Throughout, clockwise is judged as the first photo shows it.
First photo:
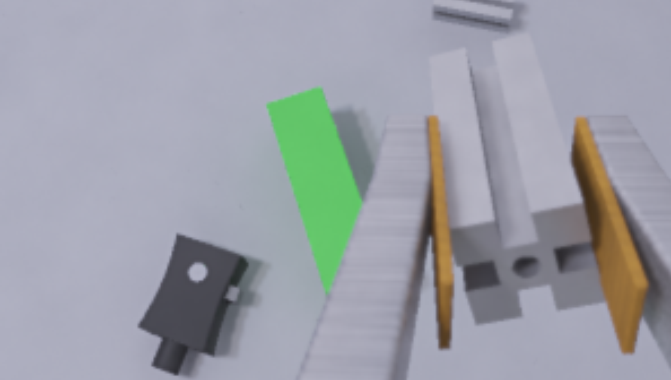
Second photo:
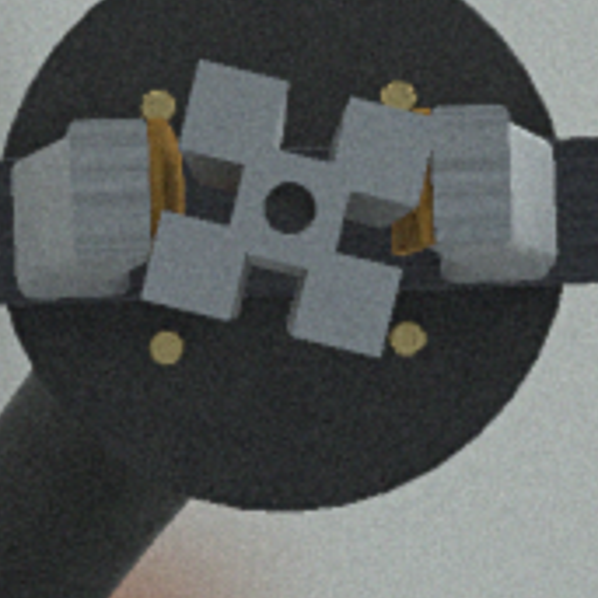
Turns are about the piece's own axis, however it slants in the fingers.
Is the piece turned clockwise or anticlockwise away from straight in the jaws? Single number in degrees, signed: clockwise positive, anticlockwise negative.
-16

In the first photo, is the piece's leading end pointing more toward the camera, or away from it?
away

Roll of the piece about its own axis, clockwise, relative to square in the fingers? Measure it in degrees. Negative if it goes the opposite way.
-16
